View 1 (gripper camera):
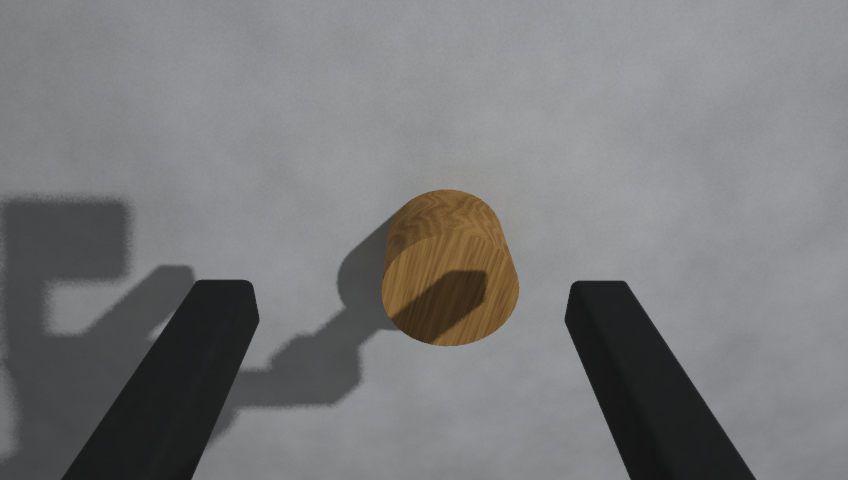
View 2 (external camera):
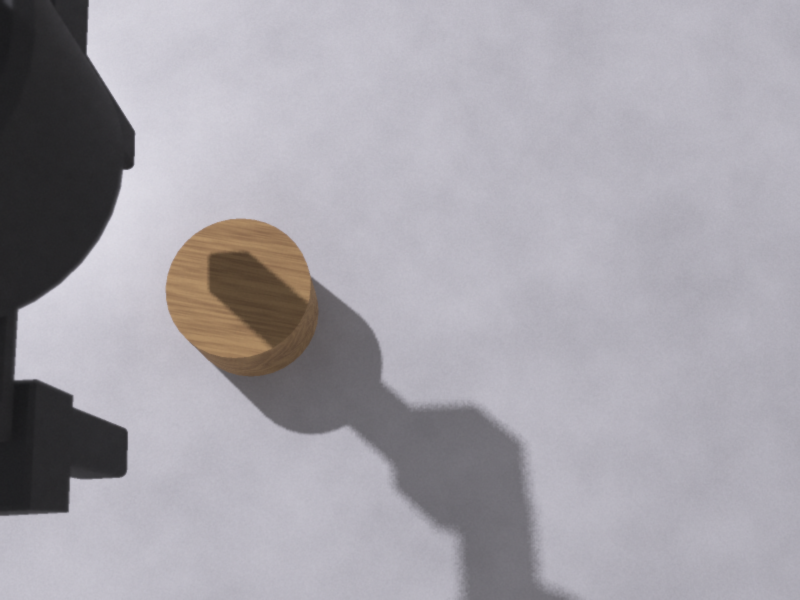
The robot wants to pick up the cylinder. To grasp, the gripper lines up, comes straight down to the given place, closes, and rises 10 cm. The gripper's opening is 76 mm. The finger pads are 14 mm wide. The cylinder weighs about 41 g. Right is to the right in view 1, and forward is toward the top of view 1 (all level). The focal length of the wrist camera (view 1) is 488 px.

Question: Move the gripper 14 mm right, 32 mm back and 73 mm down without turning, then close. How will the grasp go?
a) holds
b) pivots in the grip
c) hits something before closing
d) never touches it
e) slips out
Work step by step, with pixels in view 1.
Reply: Open fingertips: [356, 256] and [542, 257]
Their height above the table: 9 mm
Way in: clear.
The fingers overlap it by 28 mm from their tips.
Width at the pads: 48 mm
Once gripped, the pads press on it head-on.
Weight: about 41 g
Center of mass: [447, 266], 2 mm horizontally from the middle of where it's gripped
The pads can hold that.
Answer: a

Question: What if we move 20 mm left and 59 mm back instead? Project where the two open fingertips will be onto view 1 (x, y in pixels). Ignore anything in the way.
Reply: [222, 460] and [472, 459]

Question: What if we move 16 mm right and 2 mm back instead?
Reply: [322, 307] and [628, 307]

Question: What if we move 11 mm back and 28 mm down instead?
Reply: [289, 276] and [536, 277]

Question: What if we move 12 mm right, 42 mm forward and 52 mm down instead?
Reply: [322, 79] and [580, 82]
